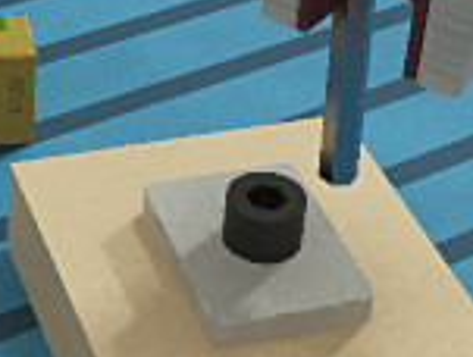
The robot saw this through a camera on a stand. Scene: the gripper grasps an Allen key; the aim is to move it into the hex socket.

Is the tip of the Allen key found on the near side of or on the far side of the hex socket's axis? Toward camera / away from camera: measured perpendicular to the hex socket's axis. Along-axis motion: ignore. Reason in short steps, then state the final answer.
Tip at (337, 178), hex socket at (267, 196)
Gap along the axis ≈ 5.2 mm
Pushed straight in, it lands at (334, 198)
Its miss has a component of 7.4 px to the far side
Scale that way ≈ 3.04 px/mm
Offset = 7.4 / 3.04 = 2.4 mm
Answer: Far side

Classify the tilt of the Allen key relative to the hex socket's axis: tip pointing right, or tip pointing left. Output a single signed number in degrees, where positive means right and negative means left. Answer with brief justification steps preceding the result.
Tip at (337, 178)
30 mm back along its center line: (350, 46)
If it were straight, that would be at (356, 53)
The difference has a component of 6.3 px left
At about 5.22 px/mm, that's 6.3 / 5.22 = 1.2 mm
Its rear end leans asin(1.2 / 30) = 2° that way, so its tip points right
Answer: 2

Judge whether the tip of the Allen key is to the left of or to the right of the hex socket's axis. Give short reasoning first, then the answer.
Tip at (337, 178), hex socket at (267, 196)
Gap along the axis ≈ 5.2 mm
Pushed straight in, it lands at (334, 198)
Its miss has a component of 67.3 px right
Scale that way ≈ 4.99 px/mm
Offset = 67.3 / 4.99 = 13.5 mm
Answer: Right

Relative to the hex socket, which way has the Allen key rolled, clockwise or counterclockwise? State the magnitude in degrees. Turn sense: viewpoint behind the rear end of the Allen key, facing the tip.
Hard to tell from this view: probably between 11° clockwise and 19° counterclockwise. A closer look or another angle would help.
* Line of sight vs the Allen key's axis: 58°
